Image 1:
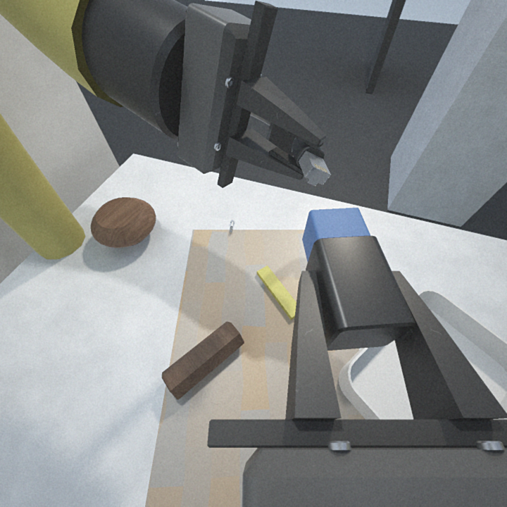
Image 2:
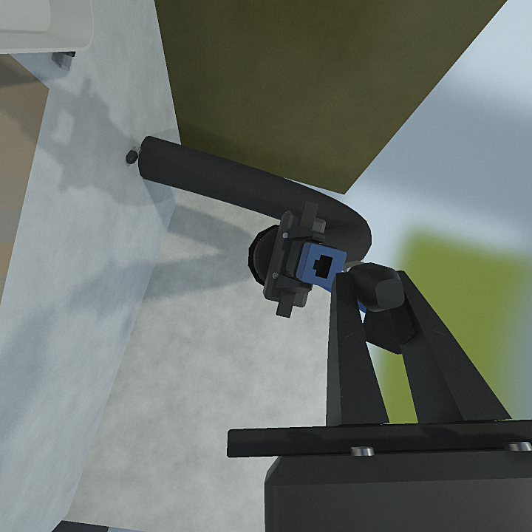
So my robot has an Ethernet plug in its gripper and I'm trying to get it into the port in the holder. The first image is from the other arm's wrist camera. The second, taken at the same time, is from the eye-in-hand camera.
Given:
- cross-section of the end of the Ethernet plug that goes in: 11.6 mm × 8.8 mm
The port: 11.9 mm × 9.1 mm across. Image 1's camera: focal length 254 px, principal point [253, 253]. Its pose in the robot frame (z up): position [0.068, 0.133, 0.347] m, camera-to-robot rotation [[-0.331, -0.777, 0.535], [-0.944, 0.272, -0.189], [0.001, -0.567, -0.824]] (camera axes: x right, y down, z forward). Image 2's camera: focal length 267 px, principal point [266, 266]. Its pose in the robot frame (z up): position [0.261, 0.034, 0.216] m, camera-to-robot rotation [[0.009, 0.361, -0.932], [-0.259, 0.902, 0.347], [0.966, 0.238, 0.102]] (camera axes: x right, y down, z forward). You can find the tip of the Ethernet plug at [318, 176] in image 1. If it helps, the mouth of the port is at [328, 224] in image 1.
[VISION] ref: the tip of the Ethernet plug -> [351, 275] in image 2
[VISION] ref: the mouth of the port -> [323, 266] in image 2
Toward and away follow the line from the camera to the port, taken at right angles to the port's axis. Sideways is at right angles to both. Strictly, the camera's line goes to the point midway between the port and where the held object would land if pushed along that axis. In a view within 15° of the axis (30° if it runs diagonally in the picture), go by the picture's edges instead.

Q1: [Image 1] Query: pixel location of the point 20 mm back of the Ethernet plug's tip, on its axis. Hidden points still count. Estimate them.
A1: [308, 154]

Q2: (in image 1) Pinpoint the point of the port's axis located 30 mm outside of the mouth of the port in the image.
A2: [314, 181]

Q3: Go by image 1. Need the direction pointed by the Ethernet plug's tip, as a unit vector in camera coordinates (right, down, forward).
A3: [0.10, 0.78, -0.62]

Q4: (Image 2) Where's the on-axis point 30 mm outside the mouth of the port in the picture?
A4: [343, 274]

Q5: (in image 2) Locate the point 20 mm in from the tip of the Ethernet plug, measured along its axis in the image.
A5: [369, 283]

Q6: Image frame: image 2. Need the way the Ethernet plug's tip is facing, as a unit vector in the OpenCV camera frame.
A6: [0.00, -0.12, 0.99]

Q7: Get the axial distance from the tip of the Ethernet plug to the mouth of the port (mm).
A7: 28.3

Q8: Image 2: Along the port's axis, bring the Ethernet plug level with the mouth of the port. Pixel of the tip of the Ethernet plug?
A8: [331, 267]

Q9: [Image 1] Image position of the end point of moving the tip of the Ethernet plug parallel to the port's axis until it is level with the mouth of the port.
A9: [332, 217]

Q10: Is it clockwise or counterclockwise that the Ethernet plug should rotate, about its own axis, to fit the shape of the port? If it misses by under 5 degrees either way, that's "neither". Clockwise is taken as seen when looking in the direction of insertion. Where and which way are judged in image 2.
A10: Clockwise

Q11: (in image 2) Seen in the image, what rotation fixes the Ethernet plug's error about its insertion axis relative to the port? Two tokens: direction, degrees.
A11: clockwise 27.8

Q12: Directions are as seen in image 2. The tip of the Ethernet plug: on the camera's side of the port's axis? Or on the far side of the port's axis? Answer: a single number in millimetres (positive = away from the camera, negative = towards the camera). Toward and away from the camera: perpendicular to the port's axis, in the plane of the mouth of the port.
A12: 4.2

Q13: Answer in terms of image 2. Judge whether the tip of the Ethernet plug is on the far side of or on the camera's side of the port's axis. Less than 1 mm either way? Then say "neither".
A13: Far side

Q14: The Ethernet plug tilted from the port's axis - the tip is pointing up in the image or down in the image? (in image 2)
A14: Up

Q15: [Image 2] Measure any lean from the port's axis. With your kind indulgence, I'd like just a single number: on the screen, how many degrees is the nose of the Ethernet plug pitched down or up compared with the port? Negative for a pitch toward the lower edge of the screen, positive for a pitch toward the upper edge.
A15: +2.1°

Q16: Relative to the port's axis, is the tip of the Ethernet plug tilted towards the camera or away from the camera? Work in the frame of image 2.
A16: Away

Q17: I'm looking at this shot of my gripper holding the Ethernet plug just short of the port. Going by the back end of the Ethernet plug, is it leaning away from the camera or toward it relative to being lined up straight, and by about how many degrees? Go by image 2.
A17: Toward the camera, 3.0°

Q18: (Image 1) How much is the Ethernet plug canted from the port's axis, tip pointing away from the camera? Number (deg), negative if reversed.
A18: -2.2

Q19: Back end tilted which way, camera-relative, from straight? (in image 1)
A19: Away from the camera.

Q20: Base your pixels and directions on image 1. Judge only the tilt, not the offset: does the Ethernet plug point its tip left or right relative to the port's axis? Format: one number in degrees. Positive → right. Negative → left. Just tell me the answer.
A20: 2.9

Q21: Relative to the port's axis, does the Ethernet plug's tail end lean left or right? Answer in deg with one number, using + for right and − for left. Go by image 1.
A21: -2.9
